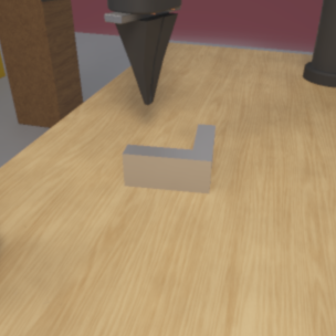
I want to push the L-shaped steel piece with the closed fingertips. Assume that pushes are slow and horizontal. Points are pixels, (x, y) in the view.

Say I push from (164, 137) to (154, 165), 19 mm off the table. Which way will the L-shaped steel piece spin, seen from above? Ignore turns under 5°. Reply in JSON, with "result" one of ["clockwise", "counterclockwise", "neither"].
{"result": "counterclockwise"}
